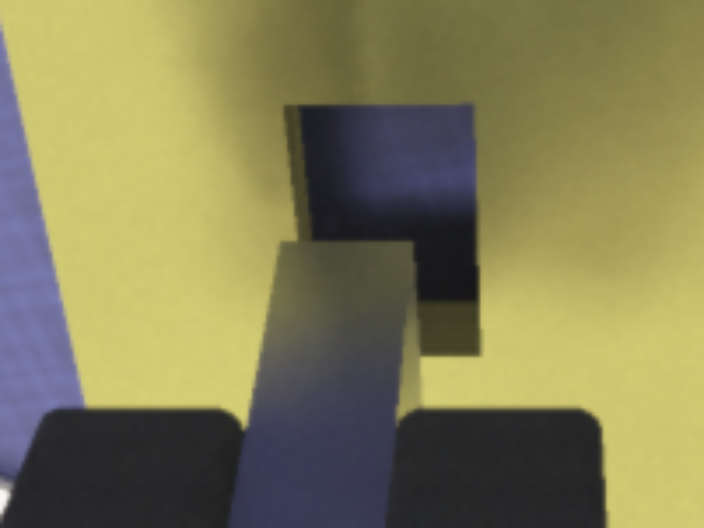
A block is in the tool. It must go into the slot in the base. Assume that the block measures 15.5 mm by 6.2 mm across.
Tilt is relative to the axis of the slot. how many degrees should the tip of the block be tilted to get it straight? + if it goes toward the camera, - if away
-2°

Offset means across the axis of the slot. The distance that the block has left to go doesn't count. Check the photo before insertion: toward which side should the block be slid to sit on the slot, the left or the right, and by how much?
The right, 1.0 mm
